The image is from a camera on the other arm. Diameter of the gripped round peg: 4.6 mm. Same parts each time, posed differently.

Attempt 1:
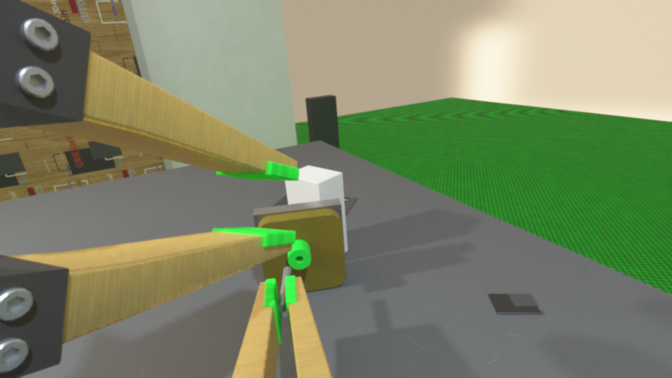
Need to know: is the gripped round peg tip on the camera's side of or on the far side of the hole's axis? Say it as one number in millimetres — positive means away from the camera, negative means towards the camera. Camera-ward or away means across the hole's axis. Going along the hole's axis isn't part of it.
0.6
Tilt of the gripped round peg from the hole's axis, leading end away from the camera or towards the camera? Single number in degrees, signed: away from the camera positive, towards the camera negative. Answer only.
-0.4
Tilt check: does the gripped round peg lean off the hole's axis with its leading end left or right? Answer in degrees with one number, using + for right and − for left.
5.1
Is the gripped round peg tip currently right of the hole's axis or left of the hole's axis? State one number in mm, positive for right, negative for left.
-7.6
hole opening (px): (299, 259)

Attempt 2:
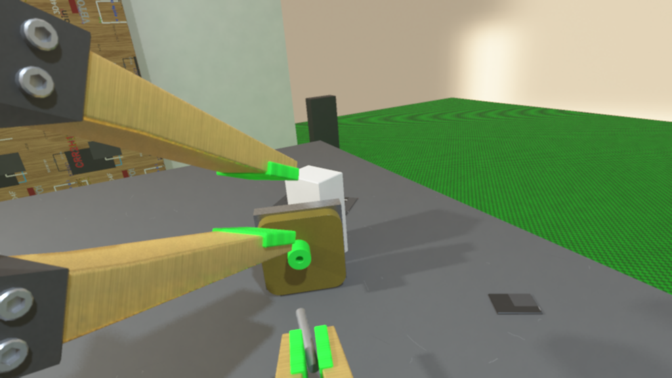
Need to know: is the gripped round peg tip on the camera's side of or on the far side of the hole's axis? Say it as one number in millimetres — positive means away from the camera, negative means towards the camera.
-3.5
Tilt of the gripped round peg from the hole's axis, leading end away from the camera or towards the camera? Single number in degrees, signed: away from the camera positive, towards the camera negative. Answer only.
0.3
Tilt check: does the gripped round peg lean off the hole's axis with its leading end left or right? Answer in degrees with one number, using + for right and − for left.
-6.3
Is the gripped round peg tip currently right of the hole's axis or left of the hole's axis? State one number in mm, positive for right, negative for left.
-1.8
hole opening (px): (299, 259)

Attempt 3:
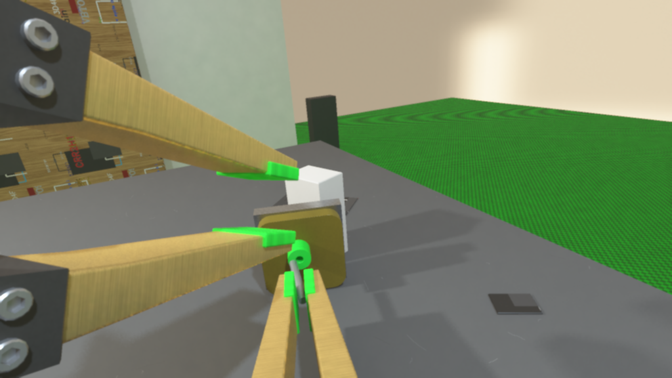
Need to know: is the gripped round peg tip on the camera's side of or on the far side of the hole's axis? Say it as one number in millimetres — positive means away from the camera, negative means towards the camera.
0.8
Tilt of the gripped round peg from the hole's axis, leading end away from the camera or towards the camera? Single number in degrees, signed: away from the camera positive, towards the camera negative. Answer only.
-3.7
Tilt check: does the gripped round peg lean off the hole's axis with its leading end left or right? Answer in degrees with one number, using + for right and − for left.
-6.9
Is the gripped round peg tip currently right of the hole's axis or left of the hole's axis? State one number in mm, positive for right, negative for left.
-4.1
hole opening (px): (299, 259)

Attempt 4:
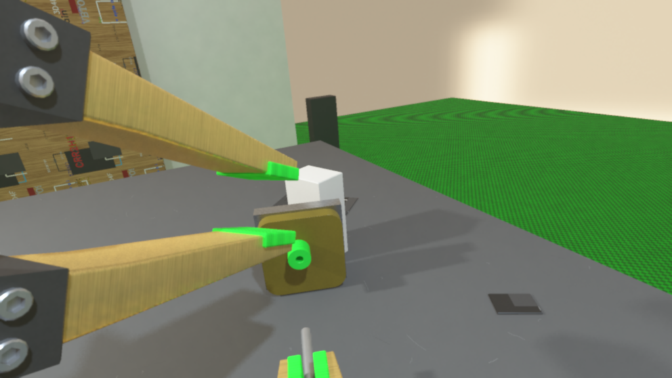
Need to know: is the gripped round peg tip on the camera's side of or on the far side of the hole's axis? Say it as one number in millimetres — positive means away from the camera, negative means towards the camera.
0.0
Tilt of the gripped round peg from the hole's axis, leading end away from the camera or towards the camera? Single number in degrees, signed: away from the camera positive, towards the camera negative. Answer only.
0.0
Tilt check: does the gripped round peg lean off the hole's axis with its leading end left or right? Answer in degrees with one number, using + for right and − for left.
0.0
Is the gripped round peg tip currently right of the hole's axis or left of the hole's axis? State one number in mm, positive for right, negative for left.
0.0
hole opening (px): (299, 259)
